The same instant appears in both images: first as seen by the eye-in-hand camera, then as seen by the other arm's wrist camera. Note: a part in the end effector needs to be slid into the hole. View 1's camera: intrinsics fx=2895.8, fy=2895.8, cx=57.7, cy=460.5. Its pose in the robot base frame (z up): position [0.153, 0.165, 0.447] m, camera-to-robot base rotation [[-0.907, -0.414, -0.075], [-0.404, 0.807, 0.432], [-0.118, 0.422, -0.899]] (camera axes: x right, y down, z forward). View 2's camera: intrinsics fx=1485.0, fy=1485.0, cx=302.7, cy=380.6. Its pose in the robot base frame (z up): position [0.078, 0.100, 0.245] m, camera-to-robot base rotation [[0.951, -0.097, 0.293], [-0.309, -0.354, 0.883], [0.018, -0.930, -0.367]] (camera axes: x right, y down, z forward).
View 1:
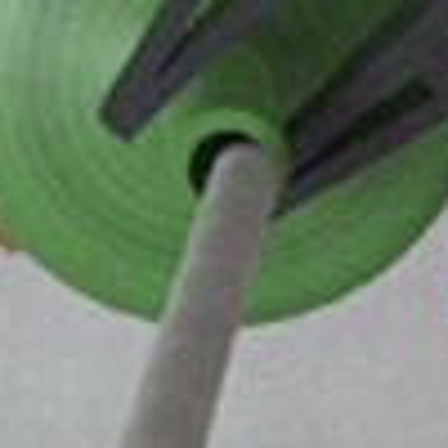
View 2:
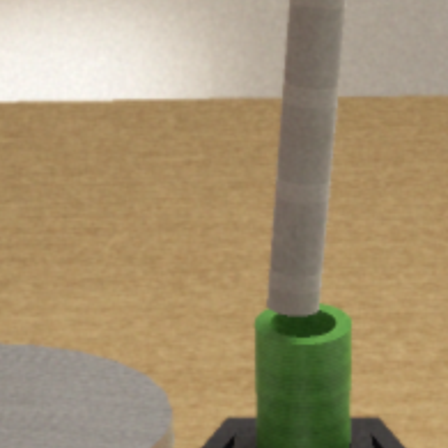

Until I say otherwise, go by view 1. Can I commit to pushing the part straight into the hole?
Not yet. Tilt the part's back end 7 deg right, pivoting on its tip. Move the part 2 mm left. Then slide it straight in.
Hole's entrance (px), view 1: [227, 169]
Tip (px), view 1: [245, 176]
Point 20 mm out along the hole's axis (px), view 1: [234, 228]
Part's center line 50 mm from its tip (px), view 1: [191, 351]
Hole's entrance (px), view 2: [303, 322]
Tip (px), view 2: [292, 306]
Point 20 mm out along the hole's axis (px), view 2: [303, 158]
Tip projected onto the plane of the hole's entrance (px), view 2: [292, 326]
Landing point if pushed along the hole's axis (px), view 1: [244, 169]
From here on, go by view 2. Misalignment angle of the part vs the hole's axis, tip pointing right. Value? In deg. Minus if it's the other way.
-5
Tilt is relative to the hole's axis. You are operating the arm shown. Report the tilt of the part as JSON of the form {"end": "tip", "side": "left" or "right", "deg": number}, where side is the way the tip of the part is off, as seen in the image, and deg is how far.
{"end": "tip", "side": "left", "deg": 5}
